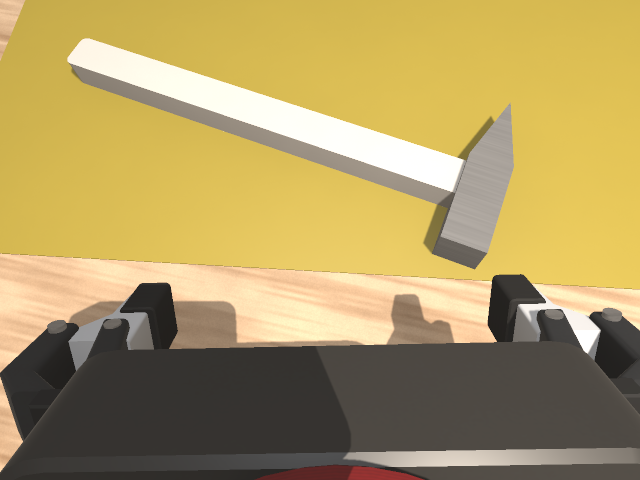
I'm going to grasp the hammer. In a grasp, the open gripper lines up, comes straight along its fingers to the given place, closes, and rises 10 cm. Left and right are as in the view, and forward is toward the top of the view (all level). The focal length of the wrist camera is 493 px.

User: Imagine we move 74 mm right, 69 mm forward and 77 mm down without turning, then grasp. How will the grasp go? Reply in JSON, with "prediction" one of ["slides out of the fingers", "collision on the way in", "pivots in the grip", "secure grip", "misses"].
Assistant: {"prediction": "secure grip"}

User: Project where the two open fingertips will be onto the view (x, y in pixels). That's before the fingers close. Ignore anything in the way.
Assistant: (375, 217) and (573, 212)

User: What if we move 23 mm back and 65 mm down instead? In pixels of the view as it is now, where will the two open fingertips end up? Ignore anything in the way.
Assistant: (213, 401) and (452, 396)

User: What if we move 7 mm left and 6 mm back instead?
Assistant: (151, 325) and (469, 318)

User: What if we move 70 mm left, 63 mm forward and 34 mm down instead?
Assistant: (58, 190) and (288, 184)

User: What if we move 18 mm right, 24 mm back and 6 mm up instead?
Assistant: (221, 382) and (569, 375)
